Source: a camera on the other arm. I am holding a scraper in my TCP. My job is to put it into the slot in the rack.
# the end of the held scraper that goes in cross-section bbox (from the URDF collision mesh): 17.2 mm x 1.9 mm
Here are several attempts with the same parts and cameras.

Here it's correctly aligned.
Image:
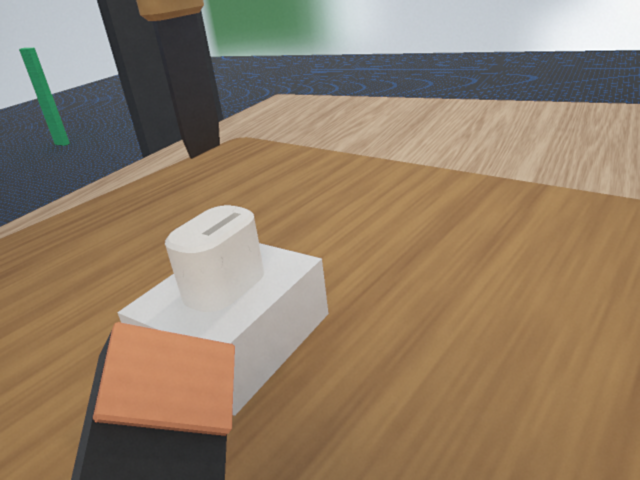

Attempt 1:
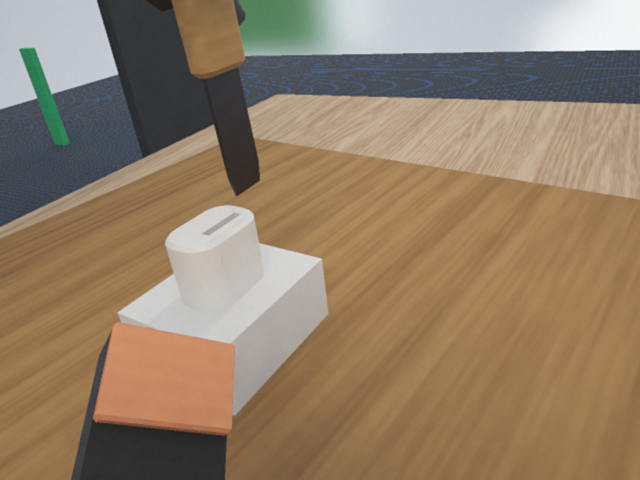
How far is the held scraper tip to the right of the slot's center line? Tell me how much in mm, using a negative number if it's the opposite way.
12.9
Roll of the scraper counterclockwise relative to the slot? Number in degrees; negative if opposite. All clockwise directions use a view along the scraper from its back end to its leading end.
0.9
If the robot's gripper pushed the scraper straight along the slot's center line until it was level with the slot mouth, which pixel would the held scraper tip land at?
(252, 211)
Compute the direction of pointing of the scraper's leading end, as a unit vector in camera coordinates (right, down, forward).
[0.14, 0.85, 0.50]

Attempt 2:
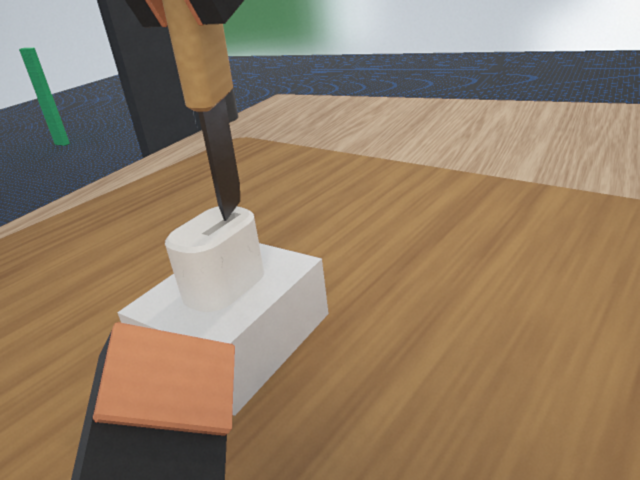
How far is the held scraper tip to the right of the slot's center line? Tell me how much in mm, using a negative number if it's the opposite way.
5.1
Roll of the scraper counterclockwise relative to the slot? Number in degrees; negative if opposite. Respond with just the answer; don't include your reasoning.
16.7
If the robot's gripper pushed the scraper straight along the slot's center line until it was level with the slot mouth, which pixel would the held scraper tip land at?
(233, 216)
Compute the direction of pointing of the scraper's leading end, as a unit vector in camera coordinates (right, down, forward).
[0.06, 0.80, 0.59]

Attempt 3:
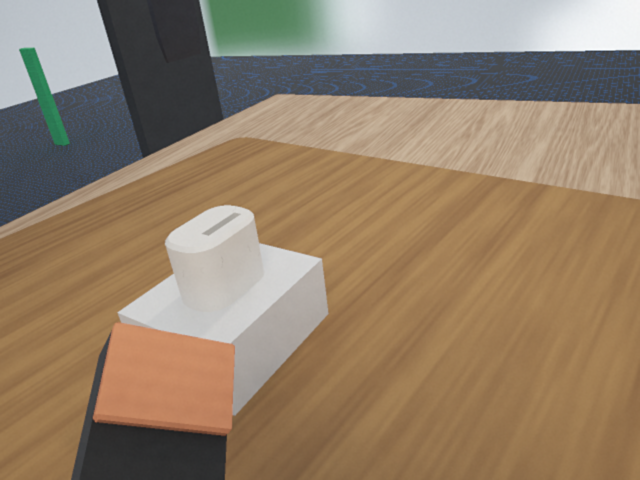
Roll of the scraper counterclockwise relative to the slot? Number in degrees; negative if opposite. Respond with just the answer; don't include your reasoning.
0.0
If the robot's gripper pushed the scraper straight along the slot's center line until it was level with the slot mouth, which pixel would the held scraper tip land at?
(221, 224)
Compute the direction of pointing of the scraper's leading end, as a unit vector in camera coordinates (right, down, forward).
[0.11, 0.87, 0.49]

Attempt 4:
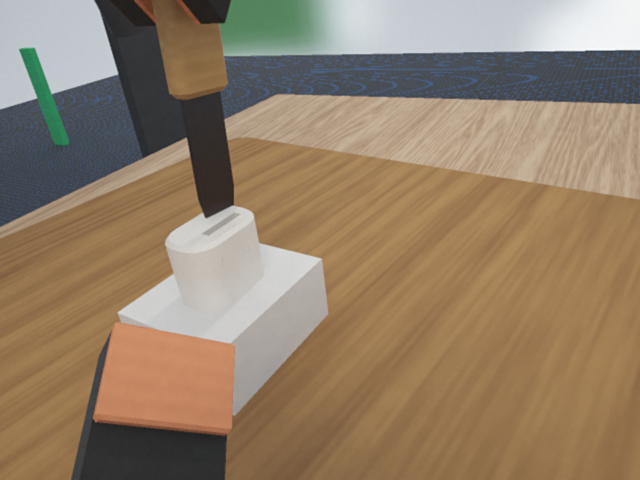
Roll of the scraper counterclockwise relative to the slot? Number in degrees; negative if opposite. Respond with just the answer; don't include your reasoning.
-3.4
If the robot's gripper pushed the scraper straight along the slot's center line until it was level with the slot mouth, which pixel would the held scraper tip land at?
(221, 220)
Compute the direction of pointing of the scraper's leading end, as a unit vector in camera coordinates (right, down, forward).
[0.06, 0.89, 0.46]

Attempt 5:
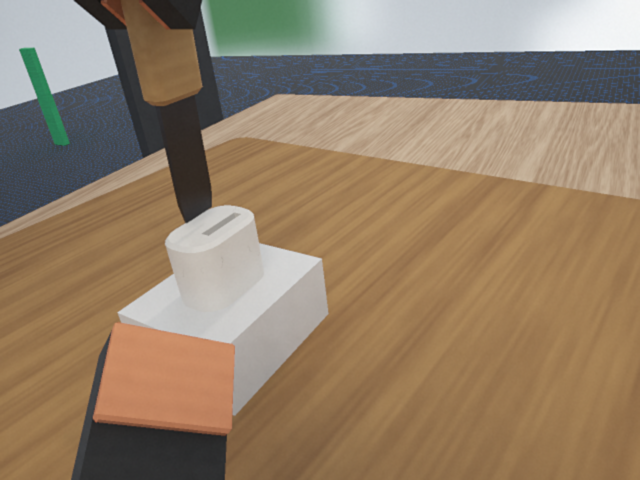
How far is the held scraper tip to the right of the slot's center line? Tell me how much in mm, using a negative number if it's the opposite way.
-7.8
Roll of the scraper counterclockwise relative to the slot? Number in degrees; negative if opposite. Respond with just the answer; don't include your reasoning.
3.0
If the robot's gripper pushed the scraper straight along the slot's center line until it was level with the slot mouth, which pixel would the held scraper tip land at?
(201, 225)
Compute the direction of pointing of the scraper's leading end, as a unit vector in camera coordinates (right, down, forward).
[0.06, 0.86, 0.51]
